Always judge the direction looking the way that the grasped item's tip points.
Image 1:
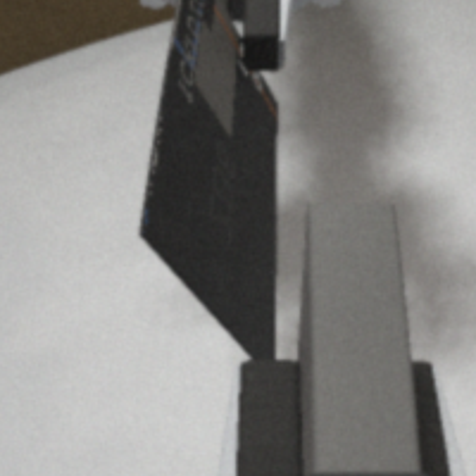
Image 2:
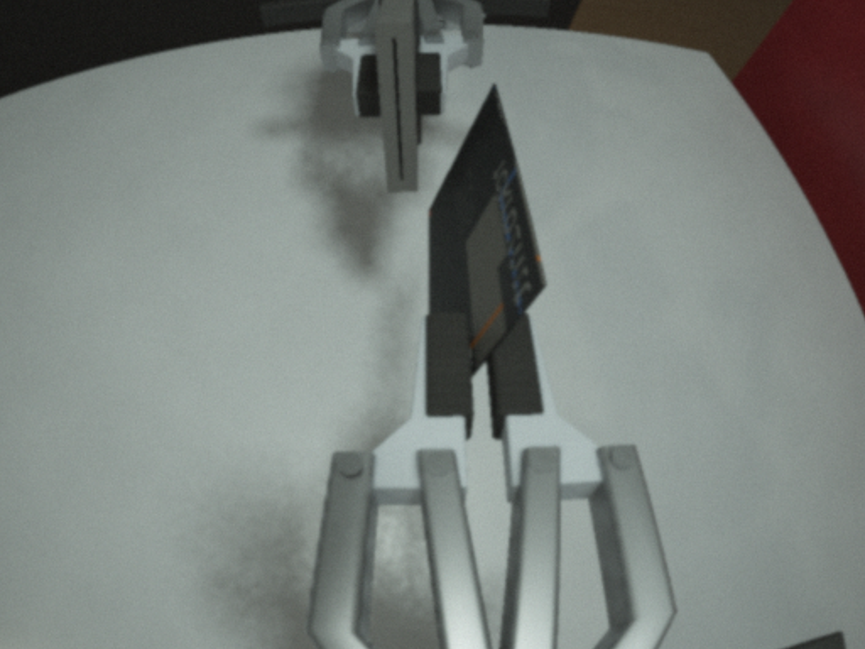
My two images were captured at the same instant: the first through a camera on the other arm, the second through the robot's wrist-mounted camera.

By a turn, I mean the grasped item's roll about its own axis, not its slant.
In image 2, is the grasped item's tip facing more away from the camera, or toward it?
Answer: away

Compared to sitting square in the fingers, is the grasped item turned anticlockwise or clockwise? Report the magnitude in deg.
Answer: clockwise, 22°
